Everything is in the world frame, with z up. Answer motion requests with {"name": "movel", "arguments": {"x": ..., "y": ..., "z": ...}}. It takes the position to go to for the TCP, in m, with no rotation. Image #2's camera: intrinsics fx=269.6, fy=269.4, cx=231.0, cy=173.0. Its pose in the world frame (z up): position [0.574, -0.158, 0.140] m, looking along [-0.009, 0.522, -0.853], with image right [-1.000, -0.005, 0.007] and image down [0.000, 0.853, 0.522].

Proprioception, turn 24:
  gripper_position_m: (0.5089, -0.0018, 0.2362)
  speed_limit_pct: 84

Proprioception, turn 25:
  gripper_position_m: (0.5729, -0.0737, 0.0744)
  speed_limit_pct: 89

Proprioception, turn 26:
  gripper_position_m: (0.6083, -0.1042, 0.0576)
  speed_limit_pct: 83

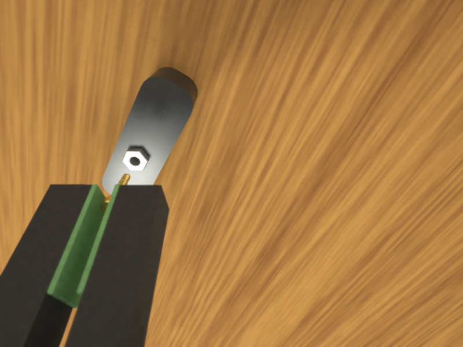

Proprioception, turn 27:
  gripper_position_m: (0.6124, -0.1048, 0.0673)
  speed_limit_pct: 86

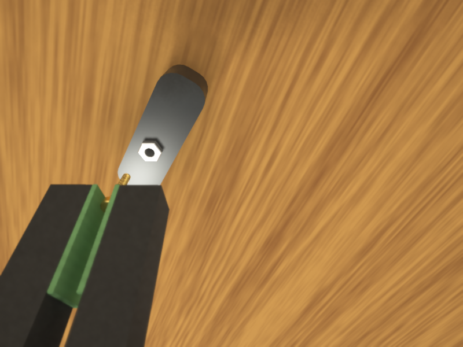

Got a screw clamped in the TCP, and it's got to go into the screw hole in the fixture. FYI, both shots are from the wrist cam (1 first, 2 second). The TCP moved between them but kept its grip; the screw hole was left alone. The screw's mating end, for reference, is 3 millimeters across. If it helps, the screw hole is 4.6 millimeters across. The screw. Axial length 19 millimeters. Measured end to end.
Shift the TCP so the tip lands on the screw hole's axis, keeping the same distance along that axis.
{"name": "movel", "arguments": {"x": 0.6123, "y": -0.0993, "z": 0.0673}}
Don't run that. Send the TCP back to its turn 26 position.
{"name": "movel", "arguments": {"x": 0.6083, "y": -0.1042, "z": 0.0576}}
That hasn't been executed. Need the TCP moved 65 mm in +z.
{"name": "movel", "arguments": {"x": 0.6124, "y": -0.1048, "z": 0.1323}}
